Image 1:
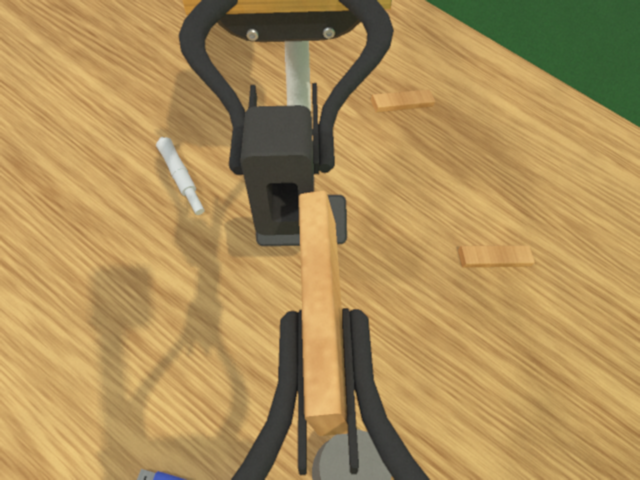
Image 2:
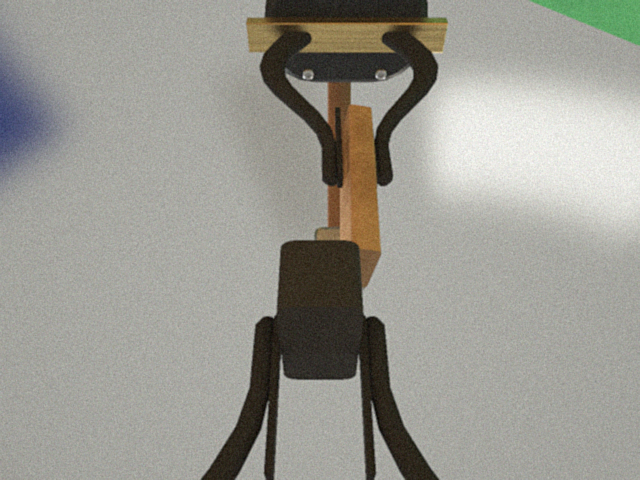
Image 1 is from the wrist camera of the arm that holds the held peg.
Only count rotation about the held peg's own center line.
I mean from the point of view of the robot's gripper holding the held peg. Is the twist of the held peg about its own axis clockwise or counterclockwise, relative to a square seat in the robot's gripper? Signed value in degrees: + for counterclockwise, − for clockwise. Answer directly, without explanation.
10
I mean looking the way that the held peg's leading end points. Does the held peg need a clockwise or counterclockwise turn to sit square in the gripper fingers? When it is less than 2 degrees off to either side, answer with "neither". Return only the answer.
Clockwise
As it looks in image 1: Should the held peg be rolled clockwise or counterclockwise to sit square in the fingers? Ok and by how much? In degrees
10 degrees clockwise
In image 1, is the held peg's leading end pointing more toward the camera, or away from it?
Away
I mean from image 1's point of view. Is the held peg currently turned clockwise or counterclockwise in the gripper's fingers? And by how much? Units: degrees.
10 degrees counterclockwise
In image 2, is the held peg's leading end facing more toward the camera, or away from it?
Toward
